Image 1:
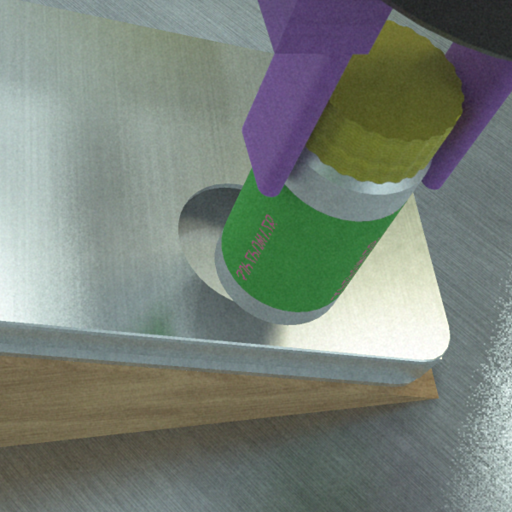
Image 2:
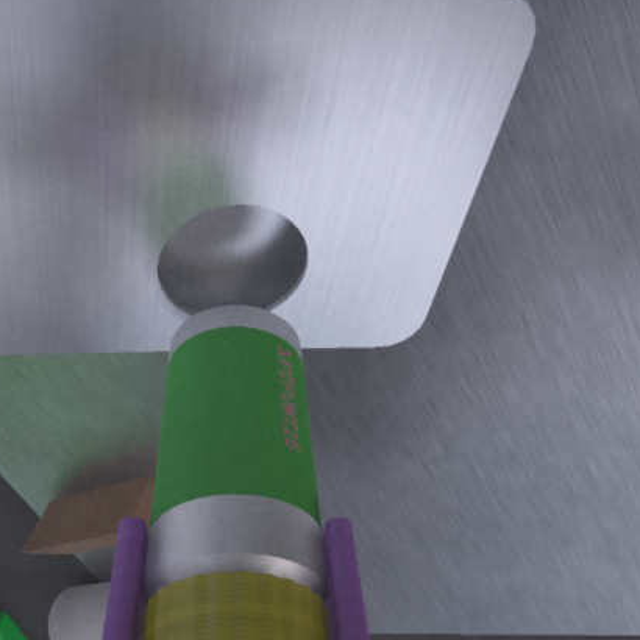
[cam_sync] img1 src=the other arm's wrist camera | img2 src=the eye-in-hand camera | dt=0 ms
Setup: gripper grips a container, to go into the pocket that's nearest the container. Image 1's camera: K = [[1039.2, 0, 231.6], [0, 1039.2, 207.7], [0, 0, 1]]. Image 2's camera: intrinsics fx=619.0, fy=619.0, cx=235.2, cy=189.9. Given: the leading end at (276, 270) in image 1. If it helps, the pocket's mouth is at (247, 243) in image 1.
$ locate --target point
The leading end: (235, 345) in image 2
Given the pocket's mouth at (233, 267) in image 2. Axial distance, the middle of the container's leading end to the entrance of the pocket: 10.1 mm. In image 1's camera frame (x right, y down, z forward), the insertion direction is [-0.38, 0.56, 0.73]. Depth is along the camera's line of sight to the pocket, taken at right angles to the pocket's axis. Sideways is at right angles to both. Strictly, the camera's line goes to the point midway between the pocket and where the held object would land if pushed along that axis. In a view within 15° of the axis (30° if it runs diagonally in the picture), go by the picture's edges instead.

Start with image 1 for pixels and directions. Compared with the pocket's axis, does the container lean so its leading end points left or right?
right

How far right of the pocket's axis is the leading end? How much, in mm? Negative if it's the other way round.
8.8

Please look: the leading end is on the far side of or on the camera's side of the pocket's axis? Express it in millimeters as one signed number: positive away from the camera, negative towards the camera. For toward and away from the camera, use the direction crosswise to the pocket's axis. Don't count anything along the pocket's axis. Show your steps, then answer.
Image 1: leading end at (276, 270), pocket at (247, 243)
Image 2: leading end at (235, 345), pocket at (233, 267)
Let g be the gap along the axis, d the offset away from image 1's camera, and s the offset to the right in image 1
s ≈ 8.8 mm
In image 1 it looks -1.1 mm out along the axis: 0.67 g + 0.74 d - 0.02 s = -1.1
In image 2 it looks 16.6 mm out along the axis: 0.66 g - 0.45 d + 0.61 s = 16.6
Solving: g = 10.0 mm, d = -10.3 mm
So: -10.3

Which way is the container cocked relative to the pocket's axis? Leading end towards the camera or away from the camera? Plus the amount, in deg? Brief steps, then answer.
If it were straight, the container would be seen about 42° from end-on
It's seen about 36° from end-on
Its back end leans 42 - 36 = 6° towards the camera, so its leading end points away from the camera
So: away, 6 degrees

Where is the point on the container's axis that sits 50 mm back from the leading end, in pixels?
(359, 128)

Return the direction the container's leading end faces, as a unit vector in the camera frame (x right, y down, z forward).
[-0.26, 0.55, 0.79]

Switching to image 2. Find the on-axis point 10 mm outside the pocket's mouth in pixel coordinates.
(240, 298)

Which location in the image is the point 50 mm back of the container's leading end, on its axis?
(235, 598)

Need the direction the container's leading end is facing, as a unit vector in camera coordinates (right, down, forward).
[0.00, -0.57, 0.82]

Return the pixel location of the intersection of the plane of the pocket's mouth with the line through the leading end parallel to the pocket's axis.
(229, 312)

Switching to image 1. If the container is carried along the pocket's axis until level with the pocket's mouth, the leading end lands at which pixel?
(257, 294)
